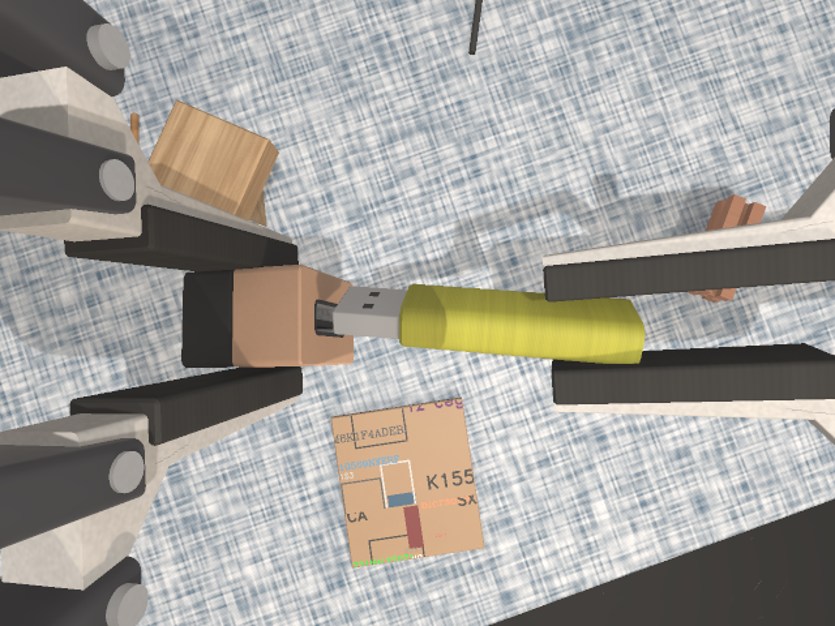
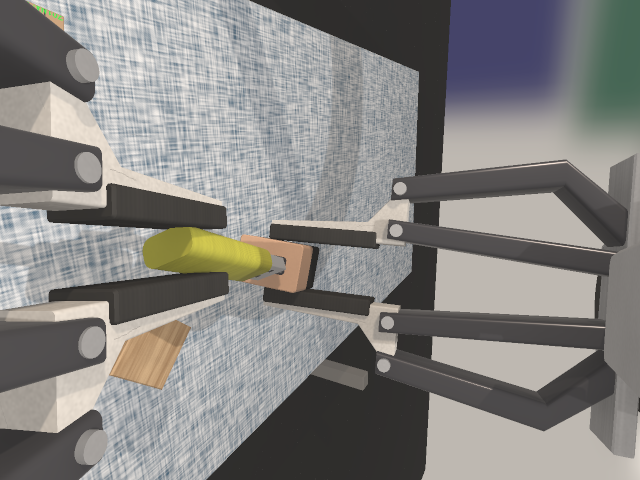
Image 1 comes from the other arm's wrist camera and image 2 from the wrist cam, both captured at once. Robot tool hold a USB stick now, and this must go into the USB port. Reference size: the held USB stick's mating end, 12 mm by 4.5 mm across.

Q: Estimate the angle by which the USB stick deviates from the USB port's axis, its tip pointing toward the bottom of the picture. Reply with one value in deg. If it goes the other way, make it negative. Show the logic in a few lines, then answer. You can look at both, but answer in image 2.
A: Tip at (270, 269)
50 mm back along its center line: (172, 247)
If it were straight, that would be at (191, 274)
The difference has a component of 27.5 px toward the top of the picture
At about 4.19 px/mm, that's 27.5 / 4.19 = 6.6 mm
Its back end leans asin(6.6 / 50) = 8° that way, so its tip points toward the bottom of the picture
Answer: 8

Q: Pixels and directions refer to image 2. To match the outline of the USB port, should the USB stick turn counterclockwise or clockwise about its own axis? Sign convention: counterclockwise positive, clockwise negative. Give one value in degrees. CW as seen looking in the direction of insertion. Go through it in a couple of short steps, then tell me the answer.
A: Across its tip, its midline runs from (268, 263) to (271, 275)
Matched to the USB port, that would run from (271, 263) to (268, 275)
So it's rolled about 30° counterclockwise
Answer: -30

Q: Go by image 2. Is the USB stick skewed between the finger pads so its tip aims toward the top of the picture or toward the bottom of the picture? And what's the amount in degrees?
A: 10° down

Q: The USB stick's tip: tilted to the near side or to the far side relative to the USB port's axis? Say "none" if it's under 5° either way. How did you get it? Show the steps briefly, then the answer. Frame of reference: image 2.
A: If it were straight, the USB stick would be seen about 22° from end-on
It's seen about 29° from end-on
Its back end leans 29 - 22 = 7° to the far side, so its tip points to the near side
Answer: Near side

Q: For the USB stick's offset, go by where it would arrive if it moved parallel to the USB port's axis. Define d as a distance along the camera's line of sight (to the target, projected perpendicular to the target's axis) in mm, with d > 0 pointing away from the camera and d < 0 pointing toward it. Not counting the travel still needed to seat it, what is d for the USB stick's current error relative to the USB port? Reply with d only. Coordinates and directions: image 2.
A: -2.5

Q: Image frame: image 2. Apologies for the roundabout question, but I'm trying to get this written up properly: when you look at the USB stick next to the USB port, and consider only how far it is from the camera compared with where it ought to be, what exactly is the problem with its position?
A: It's too close to the camera

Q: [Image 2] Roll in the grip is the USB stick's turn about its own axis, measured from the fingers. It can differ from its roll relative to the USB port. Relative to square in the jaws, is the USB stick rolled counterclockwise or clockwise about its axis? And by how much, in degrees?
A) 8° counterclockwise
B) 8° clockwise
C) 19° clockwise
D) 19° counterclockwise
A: D
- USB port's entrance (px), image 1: (330, 319)
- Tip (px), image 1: (341, 308)
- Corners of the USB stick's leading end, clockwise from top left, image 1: (349, 285), (350, 306), (333, 334), (331, 311)
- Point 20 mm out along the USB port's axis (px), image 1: (431, 315)
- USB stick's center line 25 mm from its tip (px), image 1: (476, 319)
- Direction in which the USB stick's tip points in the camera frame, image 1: [-0.99, -0.08, 0.12]
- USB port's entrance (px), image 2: (267, 263)
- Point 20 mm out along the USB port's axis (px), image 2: (243, 263)
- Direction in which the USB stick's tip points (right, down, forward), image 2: [0.36, 0.17, 0.92]
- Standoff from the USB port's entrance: 3.5 mm
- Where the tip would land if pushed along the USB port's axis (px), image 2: (273, 269)
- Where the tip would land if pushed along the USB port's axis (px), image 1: (324, 309)

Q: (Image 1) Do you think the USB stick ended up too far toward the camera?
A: Yes

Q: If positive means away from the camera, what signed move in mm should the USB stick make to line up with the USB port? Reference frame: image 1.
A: +2.7 mm
